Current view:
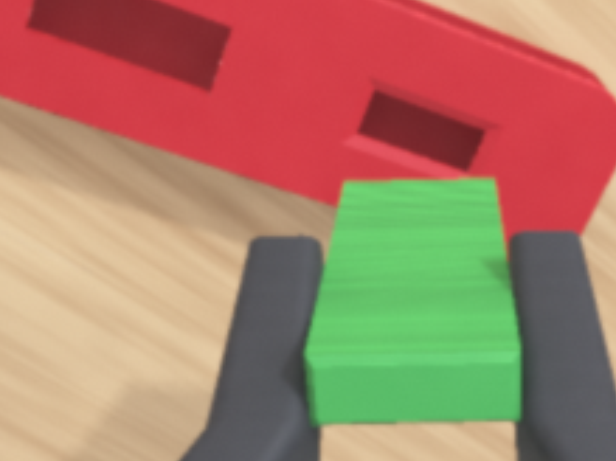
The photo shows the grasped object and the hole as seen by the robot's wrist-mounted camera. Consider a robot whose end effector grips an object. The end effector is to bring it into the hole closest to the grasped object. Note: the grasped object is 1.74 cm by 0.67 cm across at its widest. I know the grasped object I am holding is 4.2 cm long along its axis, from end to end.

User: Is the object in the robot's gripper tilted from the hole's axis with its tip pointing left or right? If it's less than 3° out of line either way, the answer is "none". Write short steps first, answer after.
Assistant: Tip at (420, 204)
30 mm back along its center line: (416, 324)
If it were straight, that would be at (454, 337)
The difference has a component of 32.7 px left
At about 10.86 px/mm, that's 32.7 / 10.86 = 3.0 mm
Its back end leans asin(3.0 / 30) = 6° that way, so its tip points right
=> Right

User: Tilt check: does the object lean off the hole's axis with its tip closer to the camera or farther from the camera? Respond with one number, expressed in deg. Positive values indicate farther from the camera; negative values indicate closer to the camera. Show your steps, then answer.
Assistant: Tip at (420, 204)
30 mm back along its center line: (416, 324)
If it were straight, that would be at (454, 337)
The difference has a component of 21.3 px closer to the camera
At about 9.25 px/mm, that's 21.3 / 9.25 = 2.3 mm
Its back end leans asin(2.3 / 30) = 4° that way, so its tip points farther from the camera
=> +4

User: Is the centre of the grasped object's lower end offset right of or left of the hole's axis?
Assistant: Left

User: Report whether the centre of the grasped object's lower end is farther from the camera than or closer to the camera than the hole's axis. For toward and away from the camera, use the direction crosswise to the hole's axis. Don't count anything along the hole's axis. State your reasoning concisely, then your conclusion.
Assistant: Tip at (420, 204), hole at (422, 134)
Gap along the axis ≈ 32.1 mm
Pushed straight in, it lands at (397, 114)
Its miss has a component of 26.7 px closer to the camera
Scale that way ≈ 6.5 px/mm
Offset = 26.7 / 6.5 = 4.1 mm
=> Closer

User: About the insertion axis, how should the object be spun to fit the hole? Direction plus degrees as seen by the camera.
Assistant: CW 24°
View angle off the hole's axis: 21°
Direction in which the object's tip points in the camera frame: [-0.01, -0.42, 0.91]
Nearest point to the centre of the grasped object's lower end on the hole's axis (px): (451, 228)
